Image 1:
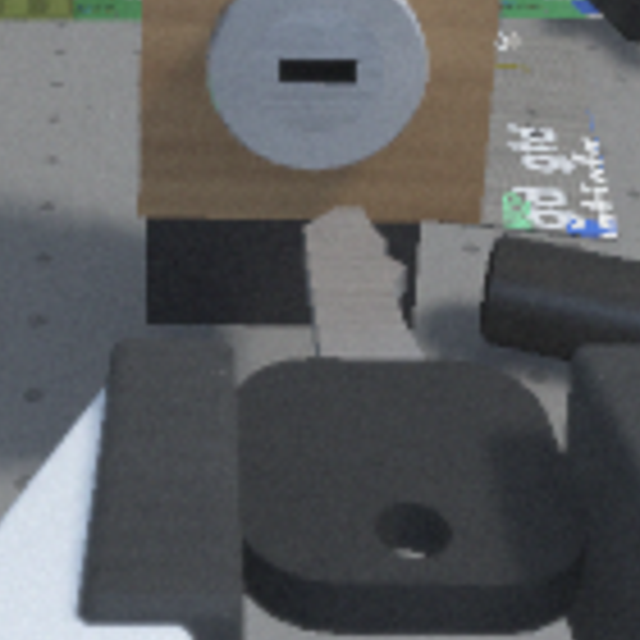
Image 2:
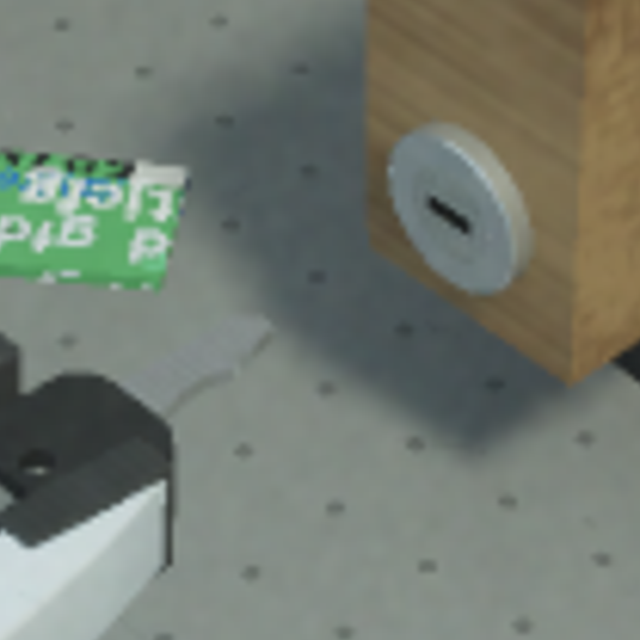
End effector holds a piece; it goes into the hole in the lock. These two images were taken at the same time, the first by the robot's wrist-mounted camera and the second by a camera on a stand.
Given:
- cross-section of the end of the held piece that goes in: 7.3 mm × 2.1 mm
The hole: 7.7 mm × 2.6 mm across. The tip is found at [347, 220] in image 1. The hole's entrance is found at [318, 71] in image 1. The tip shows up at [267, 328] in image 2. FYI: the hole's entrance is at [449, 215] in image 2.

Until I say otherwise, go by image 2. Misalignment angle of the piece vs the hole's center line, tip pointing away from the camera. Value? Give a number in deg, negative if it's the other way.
0
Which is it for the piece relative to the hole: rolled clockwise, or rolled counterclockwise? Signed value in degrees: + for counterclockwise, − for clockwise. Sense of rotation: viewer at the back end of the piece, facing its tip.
0
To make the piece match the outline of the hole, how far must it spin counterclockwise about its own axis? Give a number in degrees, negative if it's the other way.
0
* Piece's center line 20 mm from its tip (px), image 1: [377, 377]
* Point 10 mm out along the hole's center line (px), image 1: [326, 113]
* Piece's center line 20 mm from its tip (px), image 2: [139, 408]
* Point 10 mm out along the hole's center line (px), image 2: [390, 252]
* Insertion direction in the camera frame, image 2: [0.67, -0.52, 0.53]
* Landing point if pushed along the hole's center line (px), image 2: [449, 214]
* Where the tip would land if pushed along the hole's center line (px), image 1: [318, 70]
